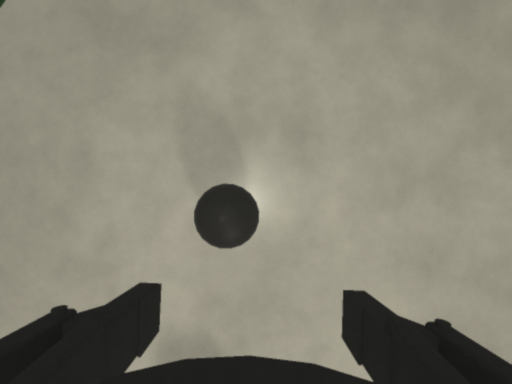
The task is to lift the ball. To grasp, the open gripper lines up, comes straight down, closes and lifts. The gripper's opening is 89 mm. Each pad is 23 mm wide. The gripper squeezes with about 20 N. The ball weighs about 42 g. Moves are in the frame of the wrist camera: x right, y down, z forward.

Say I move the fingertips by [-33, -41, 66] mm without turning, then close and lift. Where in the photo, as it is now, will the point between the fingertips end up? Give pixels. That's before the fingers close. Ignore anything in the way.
[209, 214]

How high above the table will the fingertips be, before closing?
32 mm

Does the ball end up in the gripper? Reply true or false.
true
